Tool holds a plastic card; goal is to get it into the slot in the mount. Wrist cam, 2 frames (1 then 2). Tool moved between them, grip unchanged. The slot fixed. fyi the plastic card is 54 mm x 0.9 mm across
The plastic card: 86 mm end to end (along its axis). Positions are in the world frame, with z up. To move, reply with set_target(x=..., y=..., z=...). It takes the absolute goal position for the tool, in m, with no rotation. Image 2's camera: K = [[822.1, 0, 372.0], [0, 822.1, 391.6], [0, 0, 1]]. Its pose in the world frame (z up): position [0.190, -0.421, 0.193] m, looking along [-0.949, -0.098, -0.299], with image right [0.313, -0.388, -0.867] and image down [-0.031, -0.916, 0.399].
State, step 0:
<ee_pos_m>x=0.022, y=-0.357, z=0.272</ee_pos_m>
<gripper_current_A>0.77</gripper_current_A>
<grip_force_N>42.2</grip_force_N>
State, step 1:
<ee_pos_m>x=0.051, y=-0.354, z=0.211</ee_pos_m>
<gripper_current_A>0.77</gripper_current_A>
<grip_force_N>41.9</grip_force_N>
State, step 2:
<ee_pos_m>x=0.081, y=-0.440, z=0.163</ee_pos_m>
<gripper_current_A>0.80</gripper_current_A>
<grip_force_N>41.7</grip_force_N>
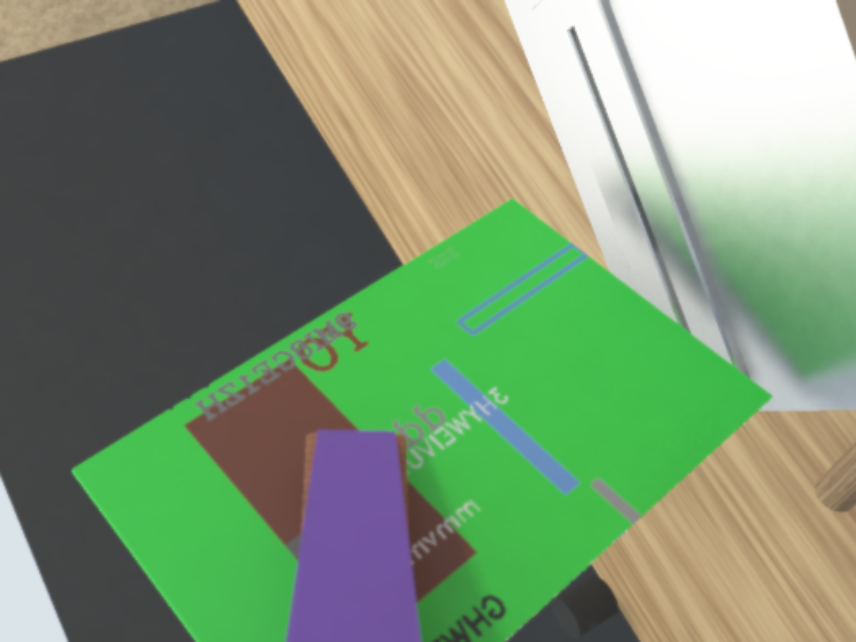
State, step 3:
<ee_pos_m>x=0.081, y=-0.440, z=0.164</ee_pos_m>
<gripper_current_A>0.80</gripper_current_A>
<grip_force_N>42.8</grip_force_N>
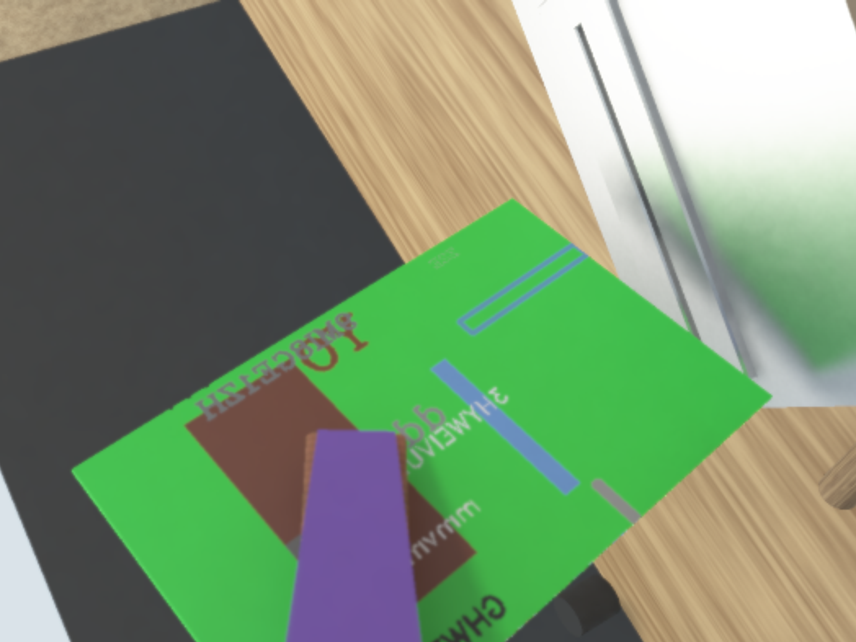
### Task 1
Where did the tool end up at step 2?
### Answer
x=0.081, y=-0.440, z=0.163
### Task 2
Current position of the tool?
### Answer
x=0.081, y=-0.440, z=0.164
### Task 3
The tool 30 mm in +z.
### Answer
set_target(x=0.081, y=-0.440, z=0.194)
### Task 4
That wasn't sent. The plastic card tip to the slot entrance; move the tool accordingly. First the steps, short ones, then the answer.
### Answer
Now at x=0.081, y=-0.440, z=0.164
Move by x=0.001, y=0.015, z=-0.008
x: 0.081 + 0.001 = 0.082
y: -0.440 + 0.015 = -0.425
z: 0.164 - 0.008 = 0.156
Answer: set_target(x=0.082, y=-0.425, z=0.156)
